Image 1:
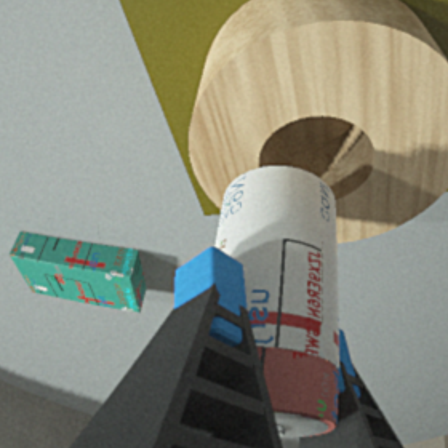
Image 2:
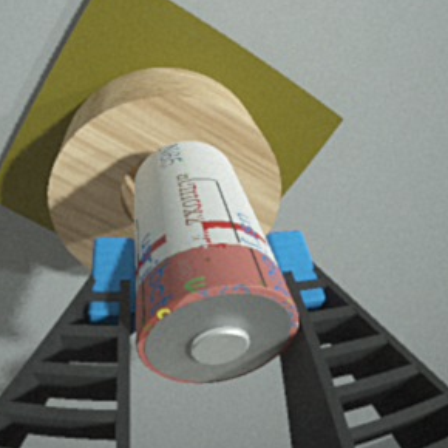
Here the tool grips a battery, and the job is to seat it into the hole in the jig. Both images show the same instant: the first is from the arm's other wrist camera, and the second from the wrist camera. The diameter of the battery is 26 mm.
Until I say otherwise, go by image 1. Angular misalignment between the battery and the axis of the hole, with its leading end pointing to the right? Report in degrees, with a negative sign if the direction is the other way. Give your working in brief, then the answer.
Leading end at [279, 205]
30 mm back along its center line: [270, 324]
If it were straight, that would be at [276, 323]
The difference has a component of 5.7 px to the left
At about 5.27 px/mm, that's 5.7 / 5.27 = 1.1 mm
Its rear end leans asin(1.1 / 30) = 2° that way, so its leading end points to the right
Final answer: 2
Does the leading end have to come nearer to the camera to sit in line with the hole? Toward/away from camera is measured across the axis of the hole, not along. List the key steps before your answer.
Image 1: leading end at [279, 205], hole at [317, 163]
Image 2: leading end at [184, 186], hole at [170, 196]
Let g be the gap along the axis, d the offset away from image 1's camera, and s the offset to the right in image 1
s ≈ -9.4 mm
In image 1 it looks 8.8 mm out along the axis: 0.69 g + 0.72 d + 0.05 s = 8.8
In image 2 it looks -2.0 mm out along the axis: 0.56 g - 0.57 d + 0.6 s = -2.0
Solving: g = 9.9 mm, d = 3.4 mm
Final answer: Yes
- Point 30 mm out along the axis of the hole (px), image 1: [325, 269]
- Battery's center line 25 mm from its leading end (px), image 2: [198, 247]
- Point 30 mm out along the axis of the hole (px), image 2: [178, 267]
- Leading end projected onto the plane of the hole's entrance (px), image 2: [181, 167]
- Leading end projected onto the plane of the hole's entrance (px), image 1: [279, 175]
